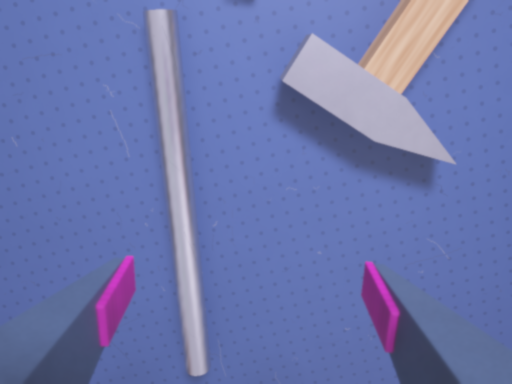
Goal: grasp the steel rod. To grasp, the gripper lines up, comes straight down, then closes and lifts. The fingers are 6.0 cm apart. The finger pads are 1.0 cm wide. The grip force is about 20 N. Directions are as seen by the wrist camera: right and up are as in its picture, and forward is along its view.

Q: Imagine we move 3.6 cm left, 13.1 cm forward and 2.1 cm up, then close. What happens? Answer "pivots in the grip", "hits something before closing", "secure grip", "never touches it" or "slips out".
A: secure grip

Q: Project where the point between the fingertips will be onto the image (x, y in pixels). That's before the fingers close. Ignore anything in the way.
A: [190, 193]

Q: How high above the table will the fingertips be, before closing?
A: 0.4 cm

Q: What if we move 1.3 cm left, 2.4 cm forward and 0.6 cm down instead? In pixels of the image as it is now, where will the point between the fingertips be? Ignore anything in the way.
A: [208, 281]

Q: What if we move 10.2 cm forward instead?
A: [252, 235]

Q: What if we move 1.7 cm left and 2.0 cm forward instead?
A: [194, 263]

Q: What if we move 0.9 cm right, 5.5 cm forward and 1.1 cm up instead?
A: [274, 219]
